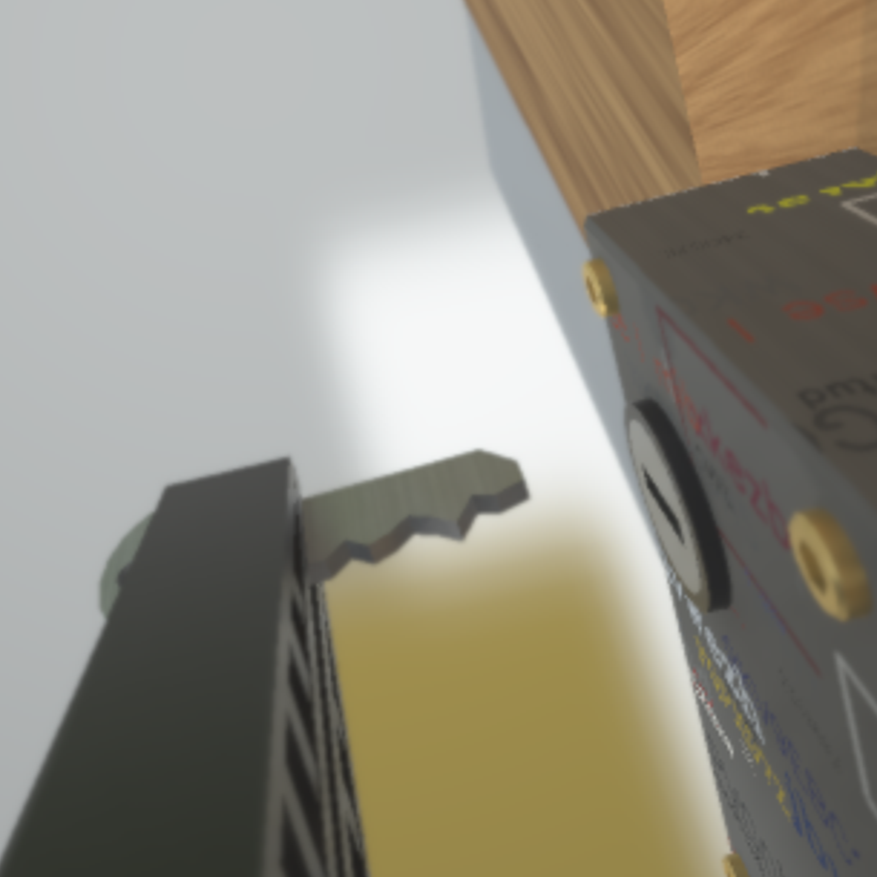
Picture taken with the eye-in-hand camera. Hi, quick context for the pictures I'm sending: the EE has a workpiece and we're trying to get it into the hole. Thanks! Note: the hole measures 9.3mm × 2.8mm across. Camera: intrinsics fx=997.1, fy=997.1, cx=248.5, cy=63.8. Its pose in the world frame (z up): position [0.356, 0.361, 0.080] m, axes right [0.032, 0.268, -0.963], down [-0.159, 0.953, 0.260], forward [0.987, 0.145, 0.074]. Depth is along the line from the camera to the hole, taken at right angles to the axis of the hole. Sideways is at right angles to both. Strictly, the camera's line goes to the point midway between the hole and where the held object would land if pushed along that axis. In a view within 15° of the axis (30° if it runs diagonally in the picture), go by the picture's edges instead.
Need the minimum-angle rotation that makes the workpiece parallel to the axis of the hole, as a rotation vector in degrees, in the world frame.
[3, 0, 0]
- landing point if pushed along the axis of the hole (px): (648, 450)
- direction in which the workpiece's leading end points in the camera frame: [0.95, -0.31, -0.08]
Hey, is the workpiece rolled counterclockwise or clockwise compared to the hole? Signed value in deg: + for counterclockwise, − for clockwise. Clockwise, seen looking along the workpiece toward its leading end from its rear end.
-6
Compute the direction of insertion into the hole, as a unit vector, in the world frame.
[0.00, 0.00, -1.00]
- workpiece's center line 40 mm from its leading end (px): (116, 593)
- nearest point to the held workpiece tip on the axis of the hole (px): (538, 532)
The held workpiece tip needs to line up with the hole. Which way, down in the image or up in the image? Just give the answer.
down
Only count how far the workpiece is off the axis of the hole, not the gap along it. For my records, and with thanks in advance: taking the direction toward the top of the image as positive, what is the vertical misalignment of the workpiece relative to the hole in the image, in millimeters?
+4.5 mm
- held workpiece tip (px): (524, 479)
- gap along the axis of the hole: 11.5 mm
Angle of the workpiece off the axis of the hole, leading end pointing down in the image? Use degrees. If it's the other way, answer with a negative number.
-2
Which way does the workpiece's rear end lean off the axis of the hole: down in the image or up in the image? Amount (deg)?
down, 2°
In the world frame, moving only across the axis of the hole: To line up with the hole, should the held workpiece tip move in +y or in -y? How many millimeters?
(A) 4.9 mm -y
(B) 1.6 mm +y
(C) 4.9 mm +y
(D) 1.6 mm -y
C
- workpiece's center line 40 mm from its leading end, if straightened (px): (109, 575)
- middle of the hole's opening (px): (662, 503)
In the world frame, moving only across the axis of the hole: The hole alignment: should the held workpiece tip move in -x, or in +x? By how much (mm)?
-x, 0.8 mm
